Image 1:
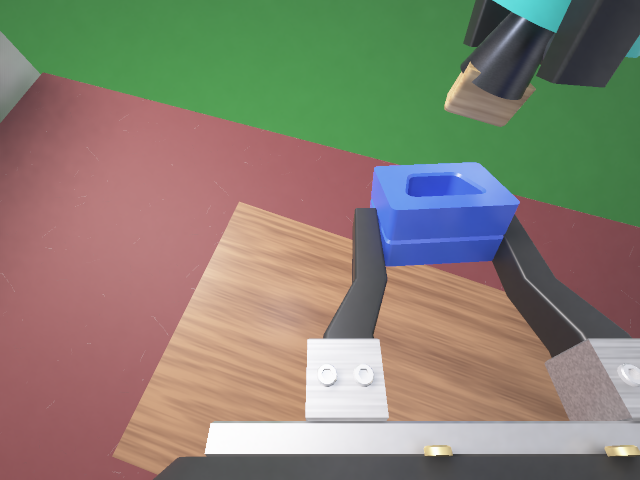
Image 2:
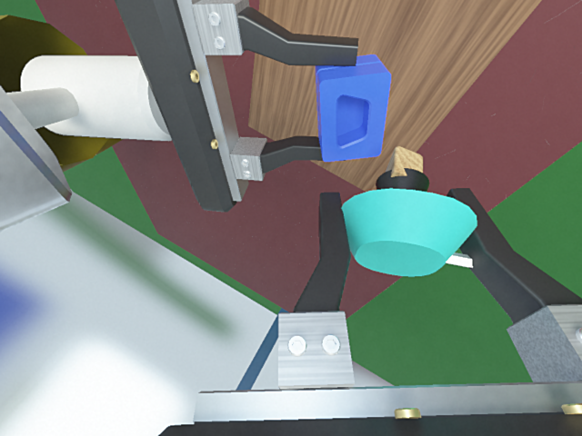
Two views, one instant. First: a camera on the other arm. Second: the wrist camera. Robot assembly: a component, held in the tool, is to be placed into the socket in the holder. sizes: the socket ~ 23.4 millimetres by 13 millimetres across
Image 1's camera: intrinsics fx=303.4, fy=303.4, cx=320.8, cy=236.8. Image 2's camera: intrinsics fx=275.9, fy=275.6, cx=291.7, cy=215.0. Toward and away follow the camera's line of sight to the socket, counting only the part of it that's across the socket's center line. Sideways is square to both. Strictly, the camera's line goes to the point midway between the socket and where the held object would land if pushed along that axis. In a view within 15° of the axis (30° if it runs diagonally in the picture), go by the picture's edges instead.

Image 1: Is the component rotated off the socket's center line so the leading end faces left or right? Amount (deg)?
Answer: 20 degrees left
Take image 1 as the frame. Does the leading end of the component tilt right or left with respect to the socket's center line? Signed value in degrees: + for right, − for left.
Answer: -20
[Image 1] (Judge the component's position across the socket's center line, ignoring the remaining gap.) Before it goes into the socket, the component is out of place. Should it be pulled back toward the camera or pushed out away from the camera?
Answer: Pulled back
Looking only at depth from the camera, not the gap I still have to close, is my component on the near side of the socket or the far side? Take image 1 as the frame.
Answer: It's on the far side.
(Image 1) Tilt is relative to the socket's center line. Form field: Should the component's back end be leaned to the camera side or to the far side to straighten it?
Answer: The back end should be leaned 8° to the far side.
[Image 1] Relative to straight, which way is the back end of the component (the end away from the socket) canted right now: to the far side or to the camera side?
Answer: Camera side
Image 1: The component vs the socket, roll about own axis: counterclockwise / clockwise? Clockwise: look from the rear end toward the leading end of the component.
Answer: Clockwise
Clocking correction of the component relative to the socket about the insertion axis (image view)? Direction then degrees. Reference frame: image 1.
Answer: CCW 5 deg
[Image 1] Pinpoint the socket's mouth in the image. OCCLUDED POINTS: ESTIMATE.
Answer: x=440, y=183
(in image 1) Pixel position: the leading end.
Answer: x=470, y=109
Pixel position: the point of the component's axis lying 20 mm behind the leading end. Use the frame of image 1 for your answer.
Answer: x=516, y=46
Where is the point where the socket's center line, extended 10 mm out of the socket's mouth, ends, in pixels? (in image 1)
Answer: x=448, y=153
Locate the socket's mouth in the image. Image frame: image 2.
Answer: x=353, y=122
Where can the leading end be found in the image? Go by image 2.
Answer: x=402, y=165
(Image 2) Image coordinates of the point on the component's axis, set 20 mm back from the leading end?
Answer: x=400, y=205
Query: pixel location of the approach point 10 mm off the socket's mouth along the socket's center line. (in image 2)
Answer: x=357, y=134
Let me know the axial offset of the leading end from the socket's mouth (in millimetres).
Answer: 17.0
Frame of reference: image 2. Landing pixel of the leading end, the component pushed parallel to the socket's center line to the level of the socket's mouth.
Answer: x=391, y=143
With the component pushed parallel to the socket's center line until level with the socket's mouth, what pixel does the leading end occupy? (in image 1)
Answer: x=456, y=157
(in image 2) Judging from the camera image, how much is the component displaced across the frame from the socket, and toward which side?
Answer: 10.8 mm toward the right
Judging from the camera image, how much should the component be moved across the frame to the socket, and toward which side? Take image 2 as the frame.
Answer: 10.8 mm toward the left
